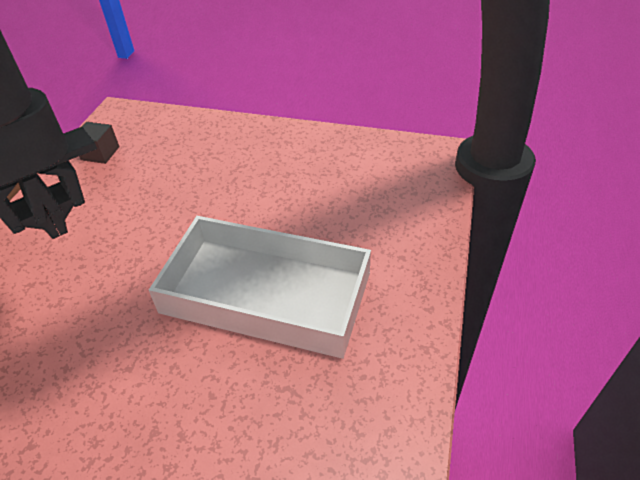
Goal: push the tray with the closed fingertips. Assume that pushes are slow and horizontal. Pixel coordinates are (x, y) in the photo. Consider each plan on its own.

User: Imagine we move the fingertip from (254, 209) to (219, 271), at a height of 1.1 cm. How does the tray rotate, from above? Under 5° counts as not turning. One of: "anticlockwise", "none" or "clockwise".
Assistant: anticlockwise

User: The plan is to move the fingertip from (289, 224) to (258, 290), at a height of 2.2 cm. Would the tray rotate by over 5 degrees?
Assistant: No

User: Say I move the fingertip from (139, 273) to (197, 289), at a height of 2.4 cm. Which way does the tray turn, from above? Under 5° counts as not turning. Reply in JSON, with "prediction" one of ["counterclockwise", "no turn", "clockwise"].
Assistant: {"prediction": "counterclockwise"}

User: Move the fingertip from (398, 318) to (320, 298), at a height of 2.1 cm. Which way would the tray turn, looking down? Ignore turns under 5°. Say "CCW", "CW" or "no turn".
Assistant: no turn

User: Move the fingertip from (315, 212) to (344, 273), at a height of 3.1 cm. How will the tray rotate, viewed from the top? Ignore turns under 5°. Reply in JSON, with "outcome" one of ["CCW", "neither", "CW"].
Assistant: {"outcome": "CW"}

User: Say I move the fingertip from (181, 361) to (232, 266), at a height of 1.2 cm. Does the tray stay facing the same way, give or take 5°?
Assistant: No
